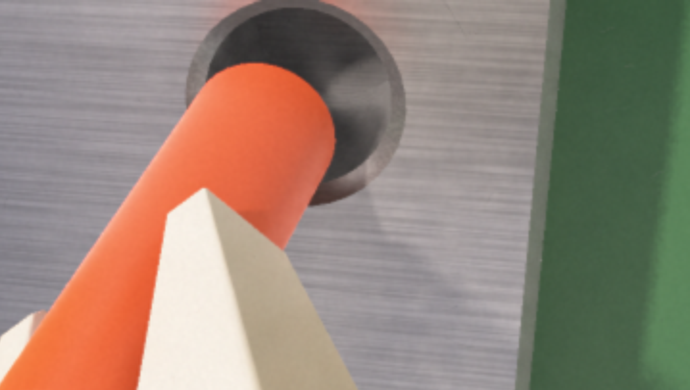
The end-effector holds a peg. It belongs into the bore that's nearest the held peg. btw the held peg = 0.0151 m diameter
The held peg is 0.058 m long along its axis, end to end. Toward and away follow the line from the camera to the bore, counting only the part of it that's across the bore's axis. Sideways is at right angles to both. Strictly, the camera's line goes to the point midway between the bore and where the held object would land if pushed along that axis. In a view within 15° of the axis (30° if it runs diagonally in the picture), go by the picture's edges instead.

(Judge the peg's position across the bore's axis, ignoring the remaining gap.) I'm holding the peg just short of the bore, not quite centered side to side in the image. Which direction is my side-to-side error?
Leftward.

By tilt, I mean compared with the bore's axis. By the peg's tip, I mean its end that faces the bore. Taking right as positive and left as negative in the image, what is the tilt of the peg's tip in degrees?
2°

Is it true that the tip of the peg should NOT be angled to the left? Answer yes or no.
no

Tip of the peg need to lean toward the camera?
No

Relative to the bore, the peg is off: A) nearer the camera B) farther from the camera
B

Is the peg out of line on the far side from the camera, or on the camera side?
On the far side from the camera, 3.2 mm.

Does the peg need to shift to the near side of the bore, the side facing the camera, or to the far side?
near
